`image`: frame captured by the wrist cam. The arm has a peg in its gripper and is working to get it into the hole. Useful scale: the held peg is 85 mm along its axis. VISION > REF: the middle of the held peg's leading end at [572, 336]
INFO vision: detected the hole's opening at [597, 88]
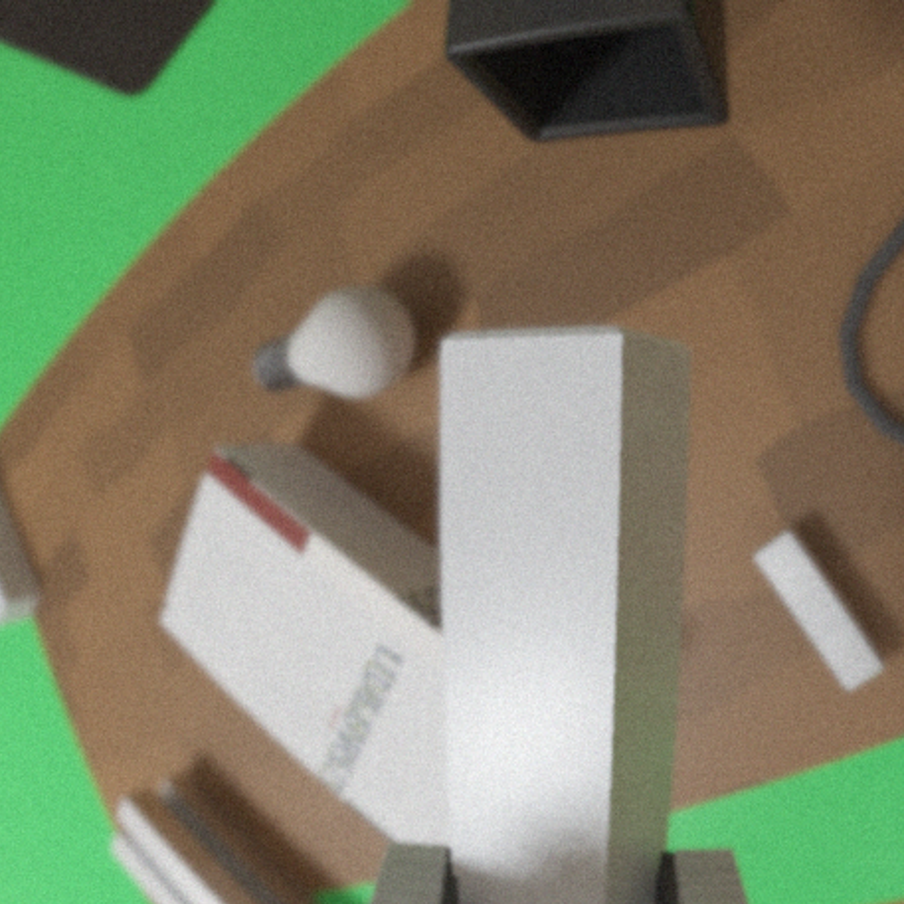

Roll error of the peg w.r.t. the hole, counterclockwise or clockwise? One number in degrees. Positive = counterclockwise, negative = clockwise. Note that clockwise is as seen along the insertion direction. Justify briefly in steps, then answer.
Across its tip, its midline runs from [500, 338] to [652, 334]
Matched to the hole, that would run from [495, 337] to [655, 335]
So it's rolled about 8° counterclockwise
=> 8
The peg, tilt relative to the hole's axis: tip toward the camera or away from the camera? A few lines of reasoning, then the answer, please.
If it were straight, the peg would be seen about 80° from end-on
It's seen about 85° from end-on
Its tail end leans 85 - 80 = 5° away from the camera, so its tip points toward the camera
=> Toward
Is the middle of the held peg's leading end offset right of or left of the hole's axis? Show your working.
Tip at [572, 336], hole at [597, 88]
Gap along the axis ≈ 30.5 mm
Pushed straight in, it lands at [578, 75]
Its miss has a component of 19.2 px left
Scale that way ≈ 8.89 px/mm
Offset = 19.2 / 8.89 = 2.2 mm
=> Left
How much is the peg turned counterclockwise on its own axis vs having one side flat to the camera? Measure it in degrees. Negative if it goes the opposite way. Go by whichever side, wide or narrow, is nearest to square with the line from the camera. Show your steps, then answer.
Across its tip, its midline runs from [500, 338] to [652, 334]
Square to the camera, that would run from [488, 335] to [657, 338]
So it's rolled about 27° counterclockwise
=> 27
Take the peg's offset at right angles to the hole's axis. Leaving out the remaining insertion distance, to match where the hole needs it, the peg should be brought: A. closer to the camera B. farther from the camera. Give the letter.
B
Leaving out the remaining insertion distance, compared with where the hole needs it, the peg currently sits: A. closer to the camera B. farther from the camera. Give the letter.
A
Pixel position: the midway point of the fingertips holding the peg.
[560, 873]
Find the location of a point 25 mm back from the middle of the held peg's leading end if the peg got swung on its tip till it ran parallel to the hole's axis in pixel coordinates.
[567, 578]
